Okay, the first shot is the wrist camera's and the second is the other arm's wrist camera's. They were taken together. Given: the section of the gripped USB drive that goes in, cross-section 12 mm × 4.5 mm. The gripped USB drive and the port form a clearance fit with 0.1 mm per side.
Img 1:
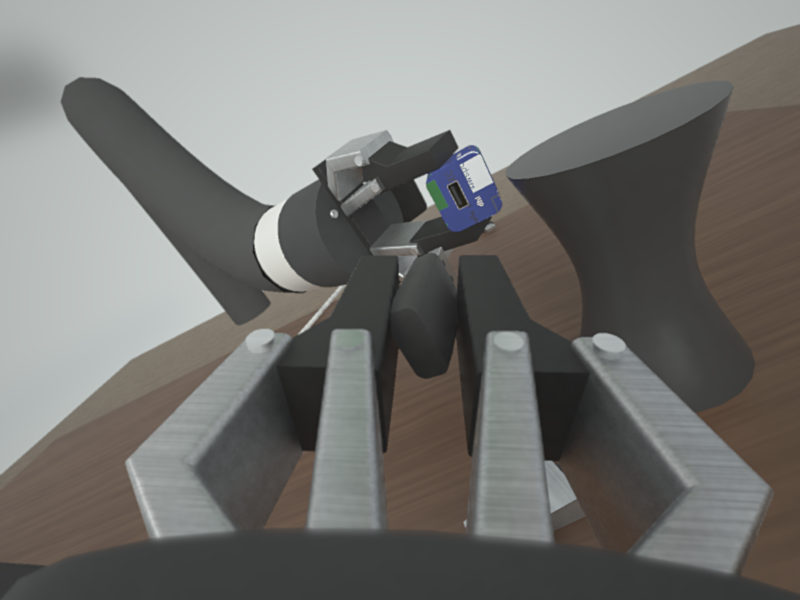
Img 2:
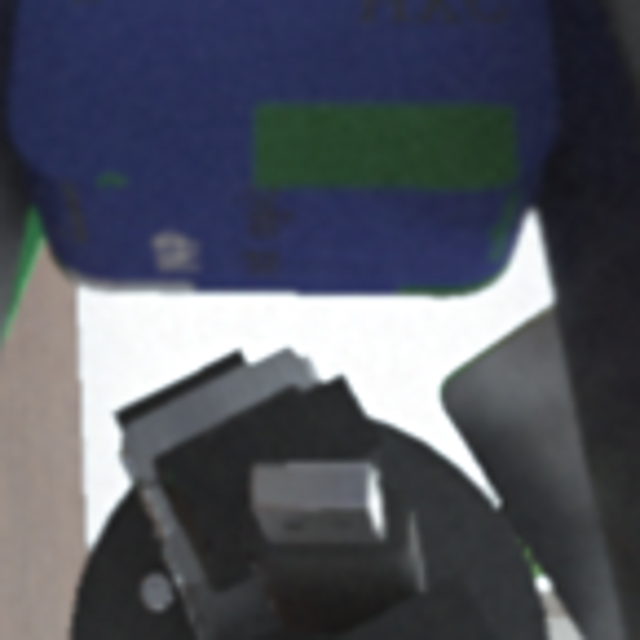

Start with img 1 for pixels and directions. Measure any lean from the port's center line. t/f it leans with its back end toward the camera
true

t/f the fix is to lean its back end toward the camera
false

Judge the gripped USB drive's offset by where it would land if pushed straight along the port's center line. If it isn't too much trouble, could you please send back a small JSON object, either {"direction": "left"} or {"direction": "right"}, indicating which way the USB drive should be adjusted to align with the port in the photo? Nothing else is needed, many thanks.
{"direction": "right"}

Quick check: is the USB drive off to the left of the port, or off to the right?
It's off to the left.

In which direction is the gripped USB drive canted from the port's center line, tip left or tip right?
Right

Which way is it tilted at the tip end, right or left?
right

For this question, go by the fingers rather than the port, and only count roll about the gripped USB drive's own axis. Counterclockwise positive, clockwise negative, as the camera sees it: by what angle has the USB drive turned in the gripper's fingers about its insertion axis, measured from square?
28°

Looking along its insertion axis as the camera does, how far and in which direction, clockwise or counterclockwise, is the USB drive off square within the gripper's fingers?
It's 28° counterclockwise off square in the fingers.
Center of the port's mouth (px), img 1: (458, 195)
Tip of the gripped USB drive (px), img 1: (443, 266)
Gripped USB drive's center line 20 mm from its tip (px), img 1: (433, 296)
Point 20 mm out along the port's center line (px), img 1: (458, 210)
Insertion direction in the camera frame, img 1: [0.12, -0.55, 0.82]
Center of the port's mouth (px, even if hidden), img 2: (298, 139)
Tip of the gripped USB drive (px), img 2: (311, 485)
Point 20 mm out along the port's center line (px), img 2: (295, 256)
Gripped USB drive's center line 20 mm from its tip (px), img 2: (332, 544)
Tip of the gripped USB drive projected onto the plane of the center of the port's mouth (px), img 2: (329, 207)
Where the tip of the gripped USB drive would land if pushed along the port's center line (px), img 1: (446, 196)
